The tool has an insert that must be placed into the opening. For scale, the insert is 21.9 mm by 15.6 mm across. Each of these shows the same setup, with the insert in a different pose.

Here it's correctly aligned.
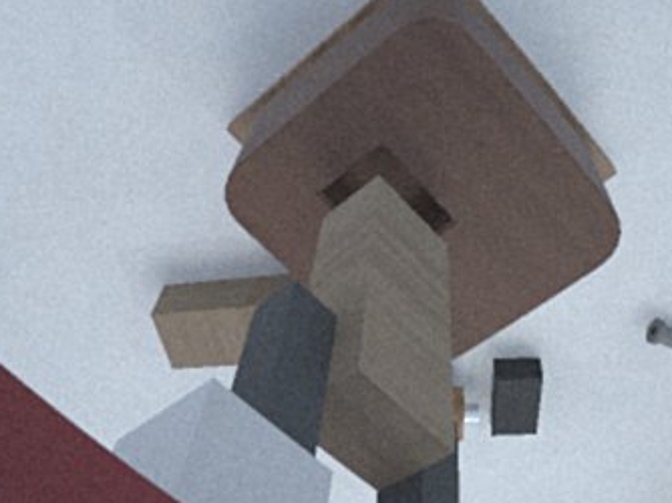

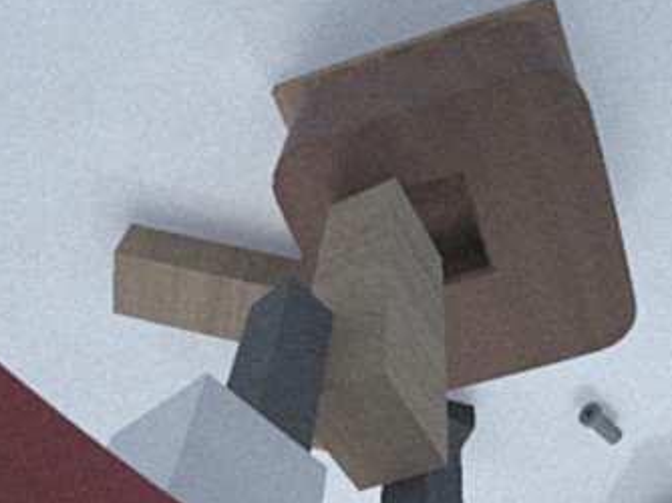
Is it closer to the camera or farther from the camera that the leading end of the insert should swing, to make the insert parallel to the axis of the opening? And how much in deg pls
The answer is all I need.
0°
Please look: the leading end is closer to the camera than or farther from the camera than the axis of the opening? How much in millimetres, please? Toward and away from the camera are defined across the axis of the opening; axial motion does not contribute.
closer, 2 mm
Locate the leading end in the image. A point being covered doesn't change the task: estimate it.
(386, 233)
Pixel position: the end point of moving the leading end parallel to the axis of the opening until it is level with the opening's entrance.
(386, 228)
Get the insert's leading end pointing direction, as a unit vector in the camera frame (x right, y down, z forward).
[0.10, -0.46, 0.88]

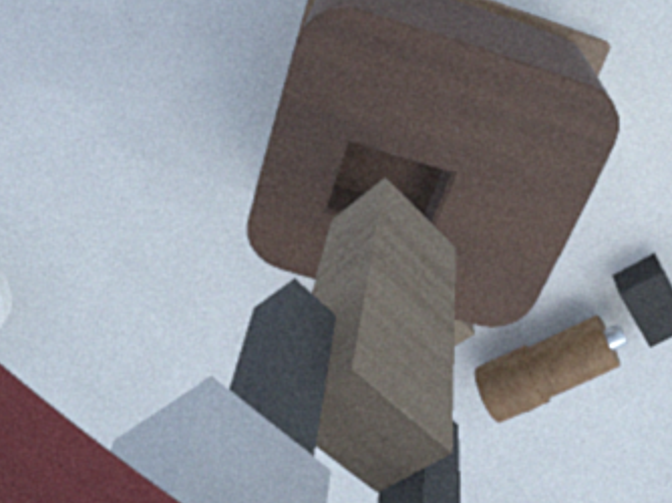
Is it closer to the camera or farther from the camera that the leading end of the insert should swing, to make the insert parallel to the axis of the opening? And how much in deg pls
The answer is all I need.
0°
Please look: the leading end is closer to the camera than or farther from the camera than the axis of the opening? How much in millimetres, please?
farther, 1 mm
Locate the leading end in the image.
(393, 234)
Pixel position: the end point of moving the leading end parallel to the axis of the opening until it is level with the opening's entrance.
(395, 198)
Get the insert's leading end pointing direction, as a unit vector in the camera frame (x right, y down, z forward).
[0.14, -0.45, 0.88]

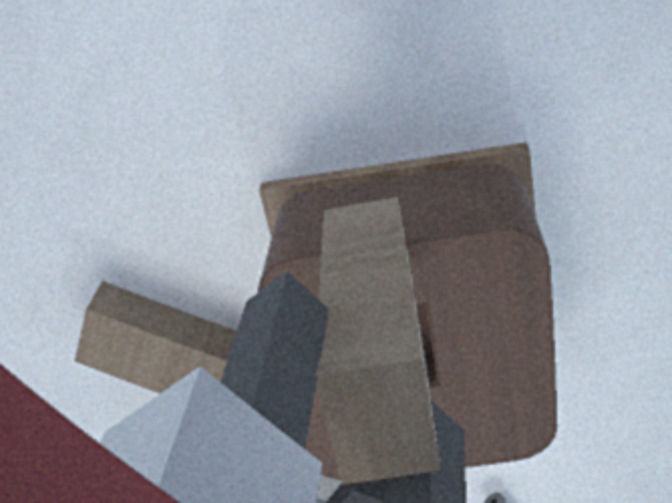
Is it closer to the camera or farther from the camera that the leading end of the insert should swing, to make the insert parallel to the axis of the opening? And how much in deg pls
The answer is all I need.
closer, 4°
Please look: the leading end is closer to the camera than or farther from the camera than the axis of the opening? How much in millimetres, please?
closer, 32 mm
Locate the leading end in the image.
(369, 249)
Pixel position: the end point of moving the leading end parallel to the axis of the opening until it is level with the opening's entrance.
(370, 236)
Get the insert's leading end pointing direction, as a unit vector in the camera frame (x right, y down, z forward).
[0.02, -0.36, 0.93]

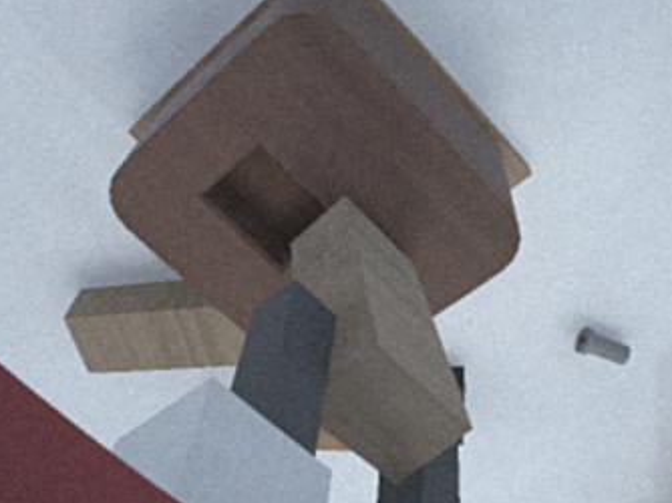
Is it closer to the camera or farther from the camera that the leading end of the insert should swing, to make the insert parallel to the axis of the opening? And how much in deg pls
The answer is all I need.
closer, 9°
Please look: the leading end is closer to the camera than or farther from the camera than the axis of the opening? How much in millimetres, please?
farther, 4 mm
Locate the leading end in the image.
(352, 253)
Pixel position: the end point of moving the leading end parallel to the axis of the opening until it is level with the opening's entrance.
(353, 245)
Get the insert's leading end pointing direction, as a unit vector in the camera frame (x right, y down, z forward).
[-0.07, -0.33, 0.94]

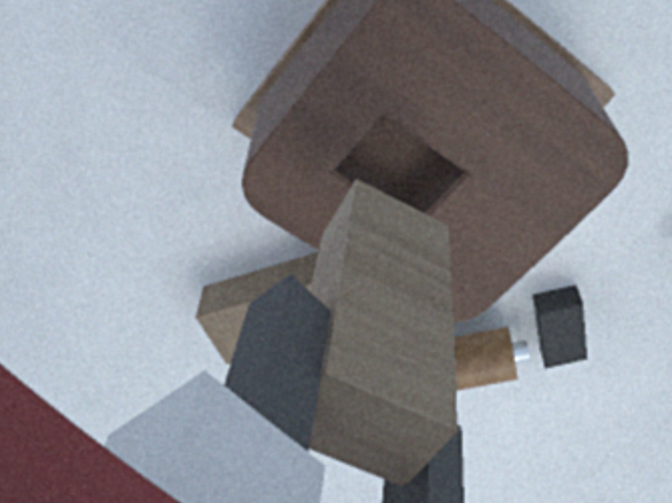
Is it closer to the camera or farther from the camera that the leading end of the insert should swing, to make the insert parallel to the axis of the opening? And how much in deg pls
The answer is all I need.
closer, 4°
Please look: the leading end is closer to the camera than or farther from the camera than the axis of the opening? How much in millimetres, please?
farther, 3 mm
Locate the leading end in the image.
(384, 230)
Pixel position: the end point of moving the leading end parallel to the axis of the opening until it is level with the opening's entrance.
(381, 184)
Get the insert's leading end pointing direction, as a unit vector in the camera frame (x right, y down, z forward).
[0.10, -0.46, 0.88]

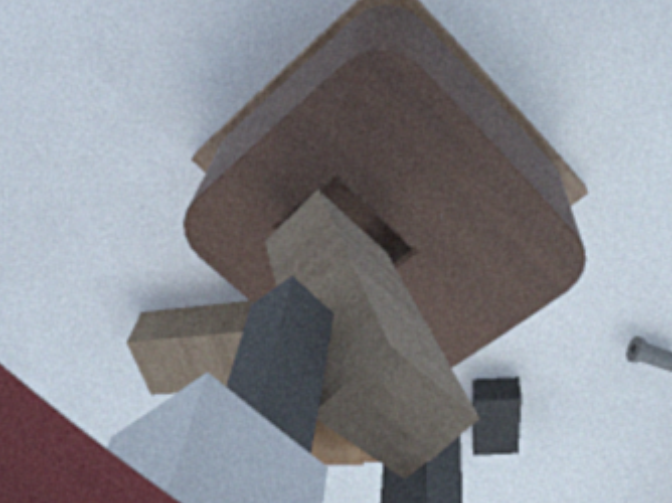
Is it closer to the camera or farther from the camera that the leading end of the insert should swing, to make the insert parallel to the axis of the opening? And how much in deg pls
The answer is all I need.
closer, 9°
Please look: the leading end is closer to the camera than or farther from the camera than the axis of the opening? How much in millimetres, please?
closer, 1 mm
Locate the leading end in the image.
(327, 247)
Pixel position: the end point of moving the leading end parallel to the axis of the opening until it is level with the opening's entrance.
(329, 232)
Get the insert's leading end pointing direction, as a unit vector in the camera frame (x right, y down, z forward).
[-0.19, -0.35, 0.92]
